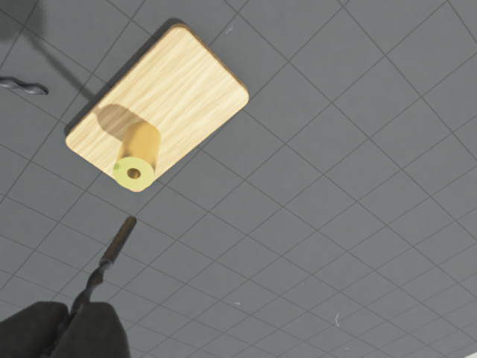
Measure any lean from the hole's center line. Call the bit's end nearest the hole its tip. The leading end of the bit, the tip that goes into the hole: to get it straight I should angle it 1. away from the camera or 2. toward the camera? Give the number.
2

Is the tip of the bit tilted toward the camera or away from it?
away

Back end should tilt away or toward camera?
away

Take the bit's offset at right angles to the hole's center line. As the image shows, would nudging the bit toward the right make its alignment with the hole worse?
Yes

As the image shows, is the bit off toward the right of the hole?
Yes

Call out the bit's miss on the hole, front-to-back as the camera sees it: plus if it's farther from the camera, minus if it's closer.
+2.3 mm

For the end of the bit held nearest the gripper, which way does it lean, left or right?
left

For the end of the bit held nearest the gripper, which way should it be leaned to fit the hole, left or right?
right
